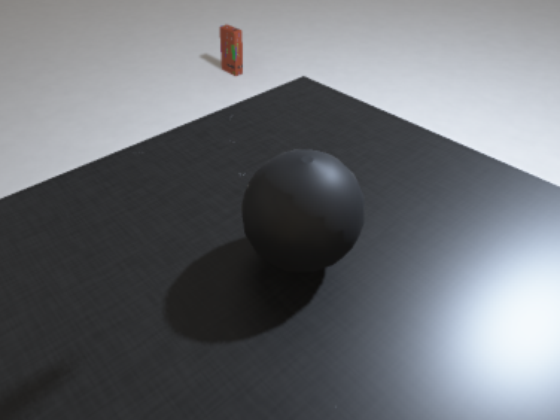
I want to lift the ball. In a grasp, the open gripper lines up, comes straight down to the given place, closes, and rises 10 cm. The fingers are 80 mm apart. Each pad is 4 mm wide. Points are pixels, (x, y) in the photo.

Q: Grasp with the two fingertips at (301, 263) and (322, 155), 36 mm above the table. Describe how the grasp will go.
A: It's held firmly, and lifts cleanly.
